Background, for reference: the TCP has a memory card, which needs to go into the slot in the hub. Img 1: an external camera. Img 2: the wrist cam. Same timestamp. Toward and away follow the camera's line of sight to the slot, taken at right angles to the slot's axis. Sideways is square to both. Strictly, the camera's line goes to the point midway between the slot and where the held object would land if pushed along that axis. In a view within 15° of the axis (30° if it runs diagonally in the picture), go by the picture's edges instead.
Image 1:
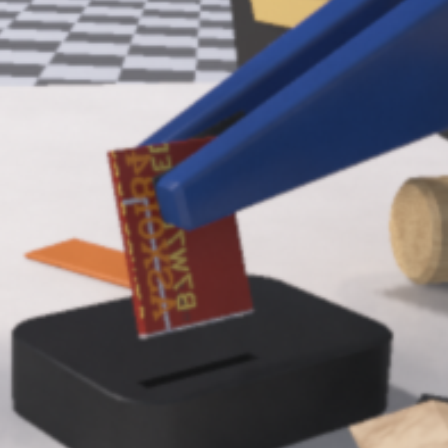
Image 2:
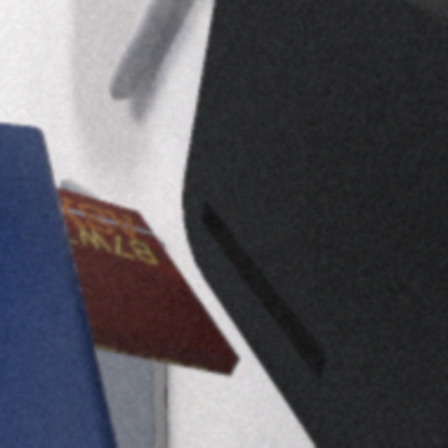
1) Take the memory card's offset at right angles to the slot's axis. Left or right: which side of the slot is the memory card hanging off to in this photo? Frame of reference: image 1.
left
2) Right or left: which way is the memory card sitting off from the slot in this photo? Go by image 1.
left
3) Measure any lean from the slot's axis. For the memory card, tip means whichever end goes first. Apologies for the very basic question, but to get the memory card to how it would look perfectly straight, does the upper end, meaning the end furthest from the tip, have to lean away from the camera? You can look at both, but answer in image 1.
No
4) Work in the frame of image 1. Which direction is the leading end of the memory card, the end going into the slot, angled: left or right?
right
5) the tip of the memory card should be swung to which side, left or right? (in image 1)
left
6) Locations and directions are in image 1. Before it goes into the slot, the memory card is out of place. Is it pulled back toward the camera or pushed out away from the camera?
Pulled back
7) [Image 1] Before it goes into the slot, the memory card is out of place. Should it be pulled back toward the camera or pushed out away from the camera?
Pushed out
